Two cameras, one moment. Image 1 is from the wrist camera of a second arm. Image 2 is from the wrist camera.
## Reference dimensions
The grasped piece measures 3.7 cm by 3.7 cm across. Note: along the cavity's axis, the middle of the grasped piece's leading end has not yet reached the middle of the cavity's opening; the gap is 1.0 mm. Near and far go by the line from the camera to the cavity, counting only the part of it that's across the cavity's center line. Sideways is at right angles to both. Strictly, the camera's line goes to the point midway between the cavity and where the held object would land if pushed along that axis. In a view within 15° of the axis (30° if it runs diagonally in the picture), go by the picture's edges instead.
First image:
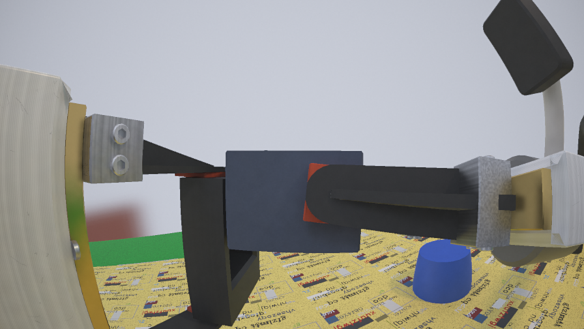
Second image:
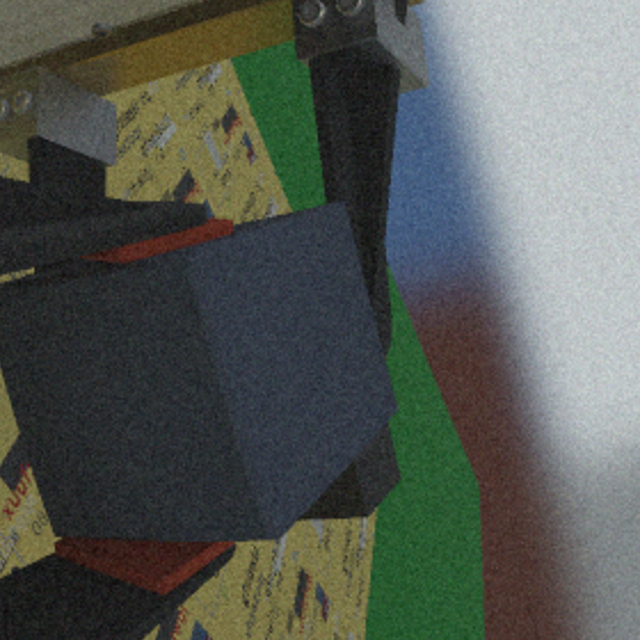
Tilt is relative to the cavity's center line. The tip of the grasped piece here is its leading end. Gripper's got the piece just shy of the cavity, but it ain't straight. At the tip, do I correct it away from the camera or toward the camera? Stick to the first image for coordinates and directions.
Away
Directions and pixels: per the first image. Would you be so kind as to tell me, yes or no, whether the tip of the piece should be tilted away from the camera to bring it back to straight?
Yes
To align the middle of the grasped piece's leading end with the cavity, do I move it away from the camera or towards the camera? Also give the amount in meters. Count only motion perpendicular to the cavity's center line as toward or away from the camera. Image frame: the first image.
0.0142 m away
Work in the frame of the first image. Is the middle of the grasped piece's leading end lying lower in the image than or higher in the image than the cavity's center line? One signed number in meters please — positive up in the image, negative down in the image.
0.0169
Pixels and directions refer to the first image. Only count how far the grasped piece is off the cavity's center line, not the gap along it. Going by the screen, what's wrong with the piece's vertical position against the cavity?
It's high
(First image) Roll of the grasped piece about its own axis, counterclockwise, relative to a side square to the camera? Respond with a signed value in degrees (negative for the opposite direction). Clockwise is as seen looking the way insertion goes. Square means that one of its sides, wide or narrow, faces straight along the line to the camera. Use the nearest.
8
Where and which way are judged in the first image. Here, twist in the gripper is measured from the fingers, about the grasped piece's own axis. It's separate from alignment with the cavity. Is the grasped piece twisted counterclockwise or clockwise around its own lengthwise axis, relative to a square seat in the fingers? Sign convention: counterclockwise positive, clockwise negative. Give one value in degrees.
12
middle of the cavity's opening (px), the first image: (244, 231)
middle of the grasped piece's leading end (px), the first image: (238, 194)
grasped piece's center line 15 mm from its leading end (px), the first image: (272, 195)
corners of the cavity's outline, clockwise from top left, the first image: (228, 196), (254, 187), (255, 254), (233, 285)
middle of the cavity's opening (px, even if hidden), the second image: (201, 385)
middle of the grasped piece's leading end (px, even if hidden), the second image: (277, 322)
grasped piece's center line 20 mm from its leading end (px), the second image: (222, 353)
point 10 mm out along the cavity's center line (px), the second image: (173, 399)
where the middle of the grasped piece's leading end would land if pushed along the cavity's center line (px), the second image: (279, 321)
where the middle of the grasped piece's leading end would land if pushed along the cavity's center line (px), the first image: (236, 194)
